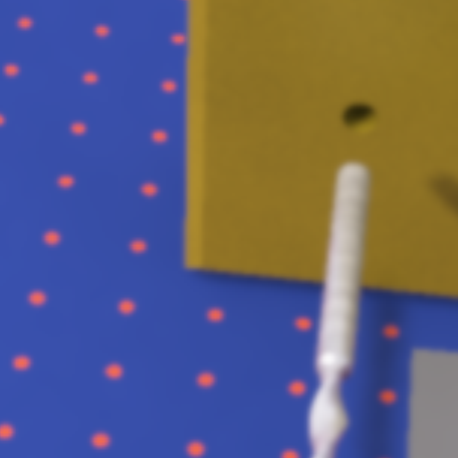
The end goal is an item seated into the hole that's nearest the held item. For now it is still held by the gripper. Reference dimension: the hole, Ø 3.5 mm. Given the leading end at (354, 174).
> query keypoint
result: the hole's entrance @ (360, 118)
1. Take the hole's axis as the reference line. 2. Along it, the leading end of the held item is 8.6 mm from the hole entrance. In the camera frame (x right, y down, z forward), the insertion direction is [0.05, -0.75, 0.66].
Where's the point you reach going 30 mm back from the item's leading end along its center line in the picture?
(330, 408)

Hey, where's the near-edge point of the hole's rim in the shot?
(361, 103)

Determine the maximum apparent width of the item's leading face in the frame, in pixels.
33 px

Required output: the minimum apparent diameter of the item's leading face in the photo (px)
25 px

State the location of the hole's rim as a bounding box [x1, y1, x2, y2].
[342, 103, 378, 132]

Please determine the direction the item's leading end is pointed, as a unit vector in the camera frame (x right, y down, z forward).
[0.05, -0.75, 0.66]

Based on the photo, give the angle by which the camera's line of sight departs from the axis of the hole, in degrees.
39°

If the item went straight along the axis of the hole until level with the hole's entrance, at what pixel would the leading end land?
(360, 117)

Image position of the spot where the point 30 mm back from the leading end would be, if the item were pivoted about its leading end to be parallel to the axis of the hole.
(329, 408)

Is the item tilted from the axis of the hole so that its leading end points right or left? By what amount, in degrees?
0°
